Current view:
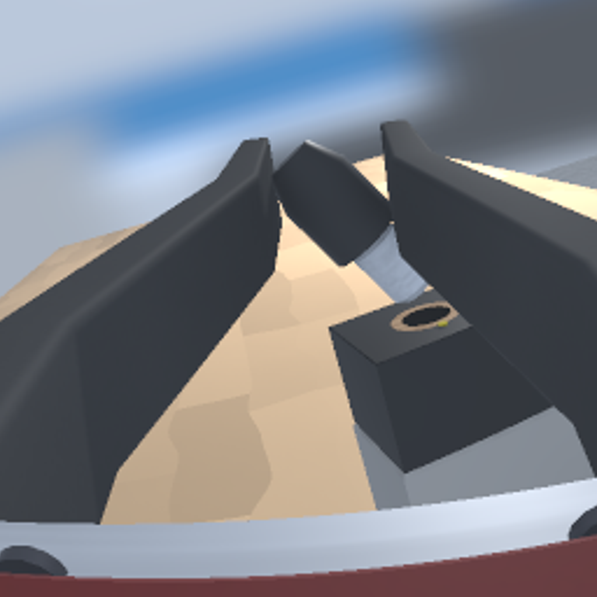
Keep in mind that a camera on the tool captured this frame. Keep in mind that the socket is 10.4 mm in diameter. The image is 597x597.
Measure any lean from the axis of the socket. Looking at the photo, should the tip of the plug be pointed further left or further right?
It should be pointed further left.
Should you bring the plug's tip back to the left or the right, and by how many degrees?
The left, 30°
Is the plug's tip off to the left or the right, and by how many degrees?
The right, 30°
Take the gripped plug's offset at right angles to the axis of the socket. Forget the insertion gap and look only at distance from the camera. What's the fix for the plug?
Move it away from the camera.
